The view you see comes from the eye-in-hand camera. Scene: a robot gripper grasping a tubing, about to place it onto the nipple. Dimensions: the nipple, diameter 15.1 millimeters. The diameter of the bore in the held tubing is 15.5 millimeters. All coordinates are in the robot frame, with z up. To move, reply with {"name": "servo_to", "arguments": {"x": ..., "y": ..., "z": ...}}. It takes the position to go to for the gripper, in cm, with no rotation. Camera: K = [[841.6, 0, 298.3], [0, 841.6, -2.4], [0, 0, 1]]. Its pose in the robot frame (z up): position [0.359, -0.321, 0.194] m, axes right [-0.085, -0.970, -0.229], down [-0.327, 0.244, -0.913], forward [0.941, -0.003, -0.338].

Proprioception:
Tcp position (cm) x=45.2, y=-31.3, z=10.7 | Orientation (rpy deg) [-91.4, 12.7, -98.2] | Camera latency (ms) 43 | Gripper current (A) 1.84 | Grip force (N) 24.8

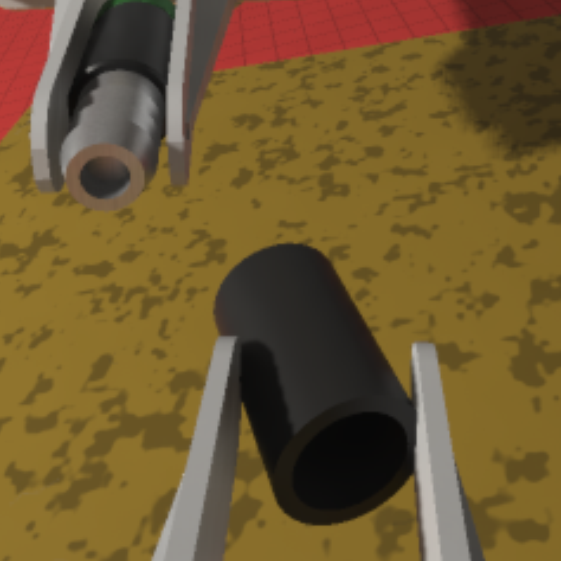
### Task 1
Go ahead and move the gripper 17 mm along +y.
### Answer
{"name": "servo_to", "arguments": {"x": 45.2, "y": -29.6, "z": 10.7}}
